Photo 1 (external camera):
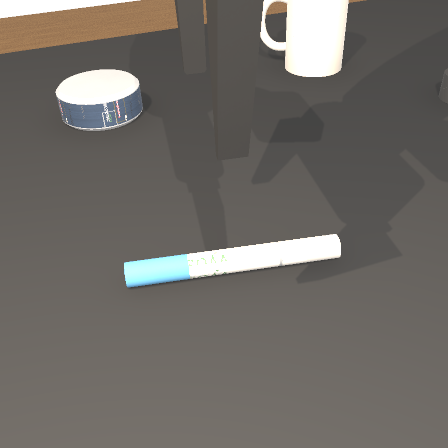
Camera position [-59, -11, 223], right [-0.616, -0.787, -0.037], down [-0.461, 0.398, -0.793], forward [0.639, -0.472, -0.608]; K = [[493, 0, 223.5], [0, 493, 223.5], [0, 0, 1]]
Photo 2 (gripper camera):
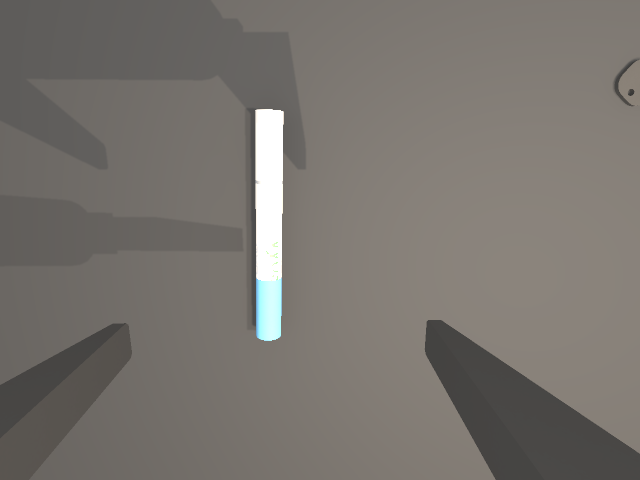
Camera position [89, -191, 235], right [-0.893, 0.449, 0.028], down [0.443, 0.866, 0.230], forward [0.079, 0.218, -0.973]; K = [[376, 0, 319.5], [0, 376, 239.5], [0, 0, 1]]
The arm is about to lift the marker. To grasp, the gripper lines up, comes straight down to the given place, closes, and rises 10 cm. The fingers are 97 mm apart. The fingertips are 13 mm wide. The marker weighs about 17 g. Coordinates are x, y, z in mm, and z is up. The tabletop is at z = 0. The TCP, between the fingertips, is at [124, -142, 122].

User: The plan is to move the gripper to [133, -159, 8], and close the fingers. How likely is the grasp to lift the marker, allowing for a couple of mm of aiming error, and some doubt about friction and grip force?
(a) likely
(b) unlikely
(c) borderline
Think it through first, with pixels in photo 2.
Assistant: Open fingertips: [189, 232] and [347, 231]
Their height above the table: 8 mm
Way in: clear.
The fingers overlap it by 8 mm from their tips.
Width at the pads: 15 mm
Once gripped, the pads press on it head-on.
Weight: about 17 g
Center of mass: [269, 231], 0 mm horizontally from the middle of where it's gripped
The pads can hold that.
Answer: a
